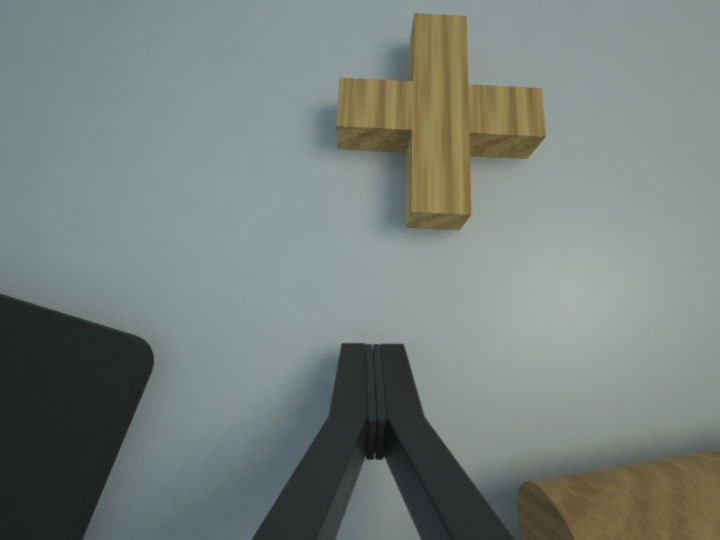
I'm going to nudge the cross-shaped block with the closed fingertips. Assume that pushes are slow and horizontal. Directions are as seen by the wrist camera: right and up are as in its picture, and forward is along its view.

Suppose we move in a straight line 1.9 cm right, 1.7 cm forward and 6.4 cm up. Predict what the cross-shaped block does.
It slides along with almost no turn.

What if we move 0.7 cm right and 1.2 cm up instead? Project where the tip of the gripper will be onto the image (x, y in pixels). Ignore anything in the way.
[393, 323]

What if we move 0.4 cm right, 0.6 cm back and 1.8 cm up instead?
[385, 303]
